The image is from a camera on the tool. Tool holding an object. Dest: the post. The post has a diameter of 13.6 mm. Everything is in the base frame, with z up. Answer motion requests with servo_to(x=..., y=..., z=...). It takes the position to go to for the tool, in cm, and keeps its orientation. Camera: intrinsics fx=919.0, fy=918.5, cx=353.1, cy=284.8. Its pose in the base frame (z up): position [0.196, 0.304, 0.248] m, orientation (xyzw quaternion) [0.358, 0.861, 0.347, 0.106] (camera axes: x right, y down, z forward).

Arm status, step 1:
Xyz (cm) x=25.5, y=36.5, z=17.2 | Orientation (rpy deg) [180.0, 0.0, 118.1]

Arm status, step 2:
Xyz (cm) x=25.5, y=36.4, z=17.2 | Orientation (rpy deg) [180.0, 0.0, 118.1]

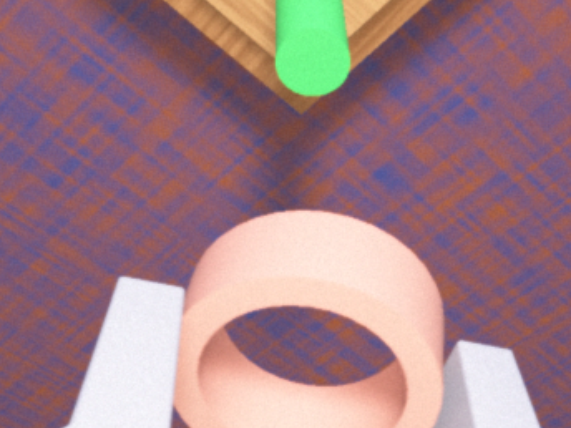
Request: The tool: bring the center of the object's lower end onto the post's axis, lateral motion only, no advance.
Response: servo_to(x=25.3, y=36.5, z=17.2)
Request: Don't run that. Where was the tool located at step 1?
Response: x=25.5, y=36.5, z=17.2
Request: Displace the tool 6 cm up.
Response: servo_to(x=25.5, y=36.4, z=23.2)
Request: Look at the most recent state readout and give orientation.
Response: [180.0, 0.0, 118.1]
